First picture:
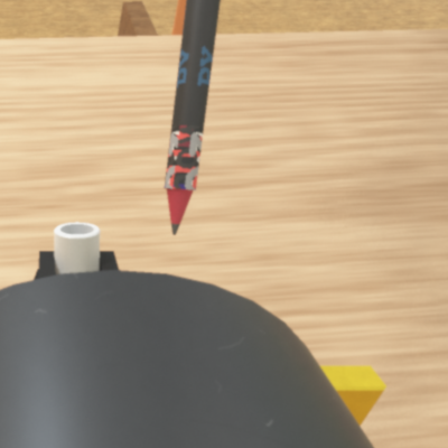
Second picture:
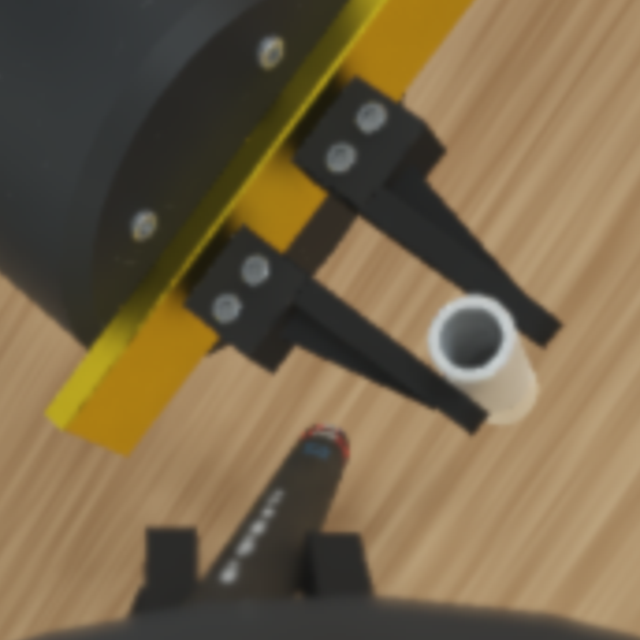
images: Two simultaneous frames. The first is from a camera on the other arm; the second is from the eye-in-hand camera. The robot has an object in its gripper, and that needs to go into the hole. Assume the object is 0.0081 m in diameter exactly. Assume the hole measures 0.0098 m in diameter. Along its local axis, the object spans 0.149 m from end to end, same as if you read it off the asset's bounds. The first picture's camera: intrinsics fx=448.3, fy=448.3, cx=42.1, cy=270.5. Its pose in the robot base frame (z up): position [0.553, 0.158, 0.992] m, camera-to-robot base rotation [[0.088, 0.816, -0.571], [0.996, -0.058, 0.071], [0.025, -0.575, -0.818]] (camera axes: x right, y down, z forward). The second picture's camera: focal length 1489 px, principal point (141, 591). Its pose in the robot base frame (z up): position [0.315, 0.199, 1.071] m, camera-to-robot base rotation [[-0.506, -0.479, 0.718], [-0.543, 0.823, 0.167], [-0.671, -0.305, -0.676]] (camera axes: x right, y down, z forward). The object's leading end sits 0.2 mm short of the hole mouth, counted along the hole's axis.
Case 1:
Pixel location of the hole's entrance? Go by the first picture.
(77, 229)
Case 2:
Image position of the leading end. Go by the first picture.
(174, 234)
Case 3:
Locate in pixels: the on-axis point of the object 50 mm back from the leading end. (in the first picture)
(198, 35)
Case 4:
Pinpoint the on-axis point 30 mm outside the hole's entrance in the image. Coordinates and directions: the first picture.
(77, 117)
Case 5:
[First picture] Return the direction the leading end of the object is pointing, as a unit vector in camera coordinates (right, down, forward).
[-0.07, 0.98, 0.17]
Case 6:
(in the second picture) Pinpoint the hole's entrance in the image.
(470, 338)
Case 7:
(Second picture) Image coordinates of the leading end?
(328, 440)
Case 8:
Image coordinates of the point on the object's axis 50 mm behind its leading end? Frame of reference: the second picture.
(303, 488)
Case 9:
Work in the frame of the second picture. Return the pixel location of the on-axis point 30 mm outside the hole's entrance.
(447, 298)
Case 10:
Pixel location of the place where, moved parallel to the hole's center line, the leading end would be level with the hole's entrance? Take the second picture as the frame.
(328, 440)
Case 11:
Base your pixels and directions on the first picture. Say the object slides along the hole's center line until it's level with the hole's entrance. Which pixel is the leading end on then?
(174, 235)
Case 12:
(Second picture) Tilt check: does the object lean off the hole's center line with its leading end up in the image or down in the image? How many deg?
Up, 13°
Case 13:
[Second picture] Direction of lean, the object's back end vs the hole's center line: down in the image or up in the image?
Down
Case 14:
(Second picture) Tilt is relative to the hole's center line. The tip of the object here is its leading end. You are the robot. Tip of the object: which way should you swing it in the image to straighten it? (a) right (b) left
a
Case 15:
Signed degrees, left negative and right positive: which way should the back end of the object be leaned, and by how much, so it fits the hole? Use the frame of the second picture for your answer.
-7°
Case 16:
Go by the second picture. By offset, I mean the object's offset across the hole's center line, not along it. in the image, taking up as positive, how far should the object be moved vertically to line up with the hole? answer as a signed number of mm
+15 mm
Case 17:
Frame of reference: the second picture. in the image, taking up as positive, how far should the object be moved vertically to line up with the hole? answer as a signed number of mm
+15 mm
